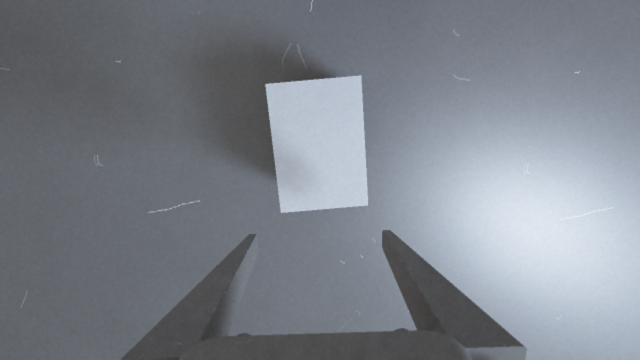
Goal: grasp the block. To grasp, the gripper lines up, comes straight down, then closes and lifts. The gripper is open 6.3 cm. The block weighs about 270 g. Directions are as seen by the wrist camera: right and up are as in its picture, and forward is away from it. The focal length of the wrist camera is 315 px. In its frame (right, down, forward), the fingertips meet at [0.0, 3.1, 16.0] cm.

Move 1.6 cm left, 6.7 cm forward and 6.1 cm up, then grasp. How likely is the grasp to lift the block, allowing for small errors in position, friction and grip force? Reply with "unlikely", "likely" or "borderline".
unlikely
